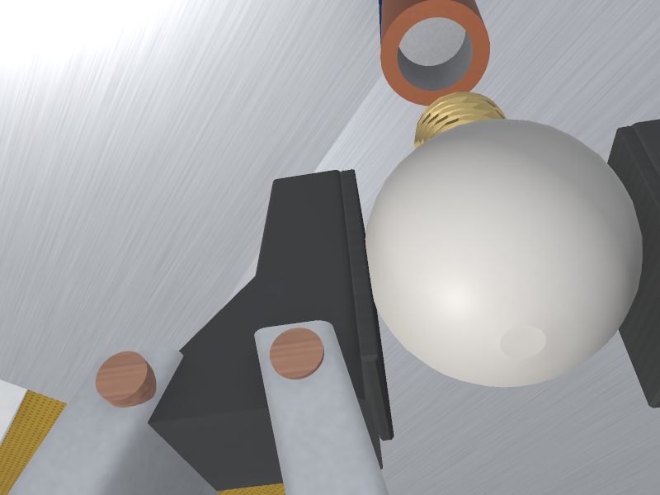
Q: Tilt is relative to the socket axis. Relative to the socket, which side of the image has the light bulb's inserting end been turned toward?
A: Left

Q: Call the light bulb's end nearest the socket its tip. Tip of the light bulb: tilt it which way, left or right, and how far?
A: 2° to the right

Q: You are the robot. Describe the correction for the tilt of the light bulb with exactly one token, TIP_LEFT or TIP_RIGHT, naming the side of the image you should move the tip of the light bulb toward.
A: TIP_RIGHT

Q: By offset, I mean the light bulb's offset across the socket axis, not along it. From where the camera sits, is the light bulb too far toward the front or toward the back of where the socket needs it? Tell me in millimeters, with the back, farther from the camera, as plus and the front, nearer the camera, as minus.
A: -1.0 mm

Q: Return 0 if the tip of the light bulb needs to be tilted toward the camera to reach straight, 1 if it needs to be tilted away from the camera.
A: 0

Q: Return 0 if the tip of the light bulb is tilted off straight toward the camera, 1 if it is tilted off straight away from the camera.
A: 1

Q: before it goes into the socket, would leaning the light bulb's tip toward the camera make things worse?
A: no

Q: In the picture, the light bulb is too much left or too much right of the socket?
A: Too much right

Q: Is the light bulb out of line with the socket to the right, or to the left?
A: right
